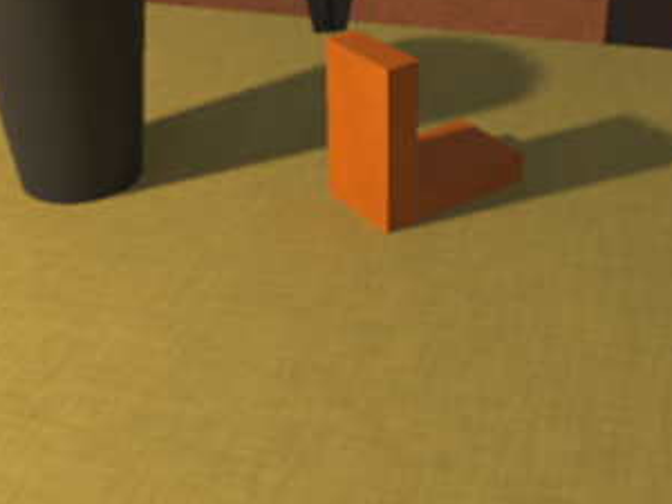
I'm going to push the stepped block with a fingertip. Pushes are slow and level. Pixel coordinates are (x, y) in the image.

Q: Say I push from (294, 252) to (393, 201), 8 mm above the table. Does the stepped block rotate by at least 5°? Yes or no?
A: Yes
